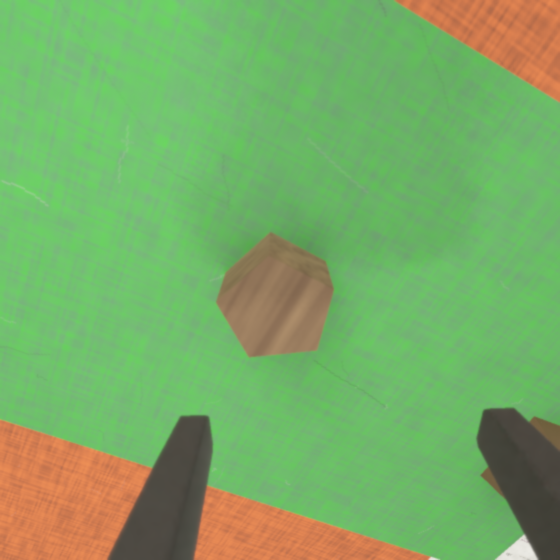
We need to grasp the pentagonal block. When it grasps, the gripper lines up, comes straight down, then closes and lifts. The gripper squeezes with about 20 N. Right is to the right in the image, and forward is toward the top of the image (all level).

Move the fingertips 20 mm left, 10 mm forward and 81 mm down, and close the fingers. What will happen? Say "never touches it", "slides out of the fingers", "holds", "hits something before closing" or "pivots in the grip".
holds

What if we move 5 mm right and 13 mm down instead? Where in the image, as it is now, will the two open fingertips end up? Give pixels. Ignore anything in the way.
(235, 396) and (474, 390)

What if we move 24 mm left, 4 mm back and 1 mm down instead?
(119, 437) and (379, 431)
